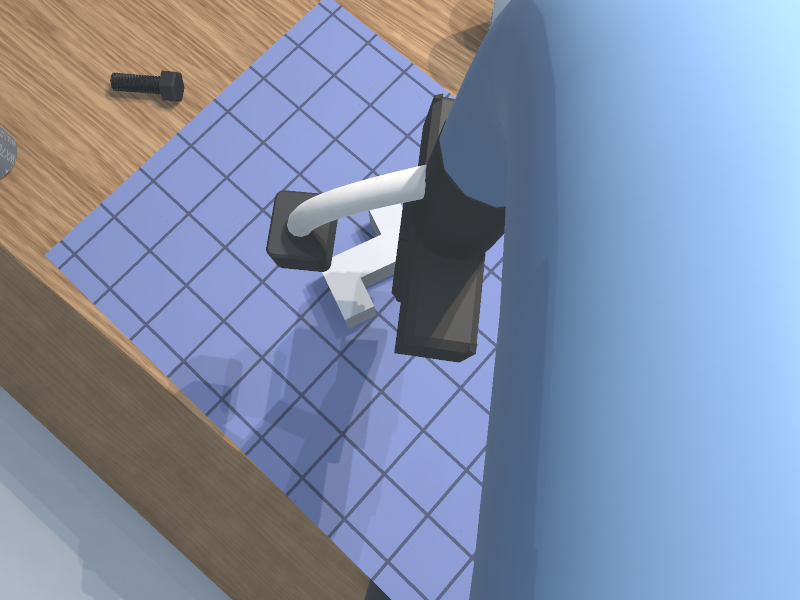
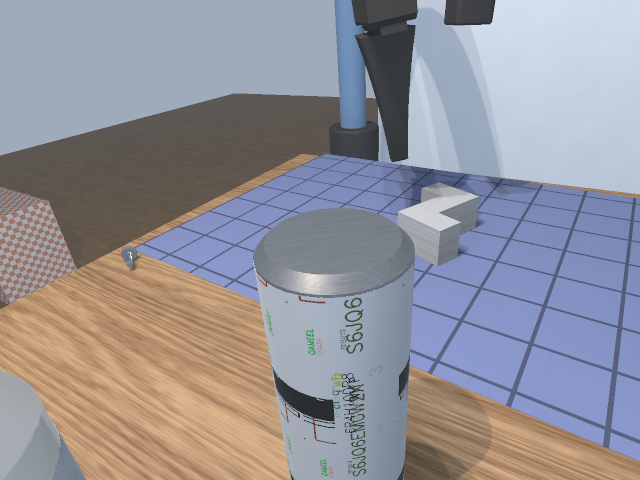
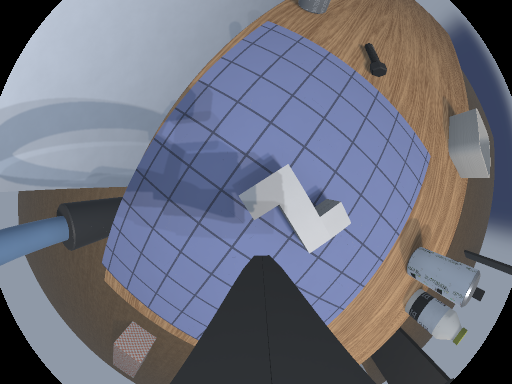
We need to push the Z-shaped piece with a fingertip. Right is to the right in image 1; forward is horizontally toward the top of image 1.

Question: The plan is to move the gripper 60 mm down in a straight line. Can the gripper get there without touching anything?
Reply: Yes.
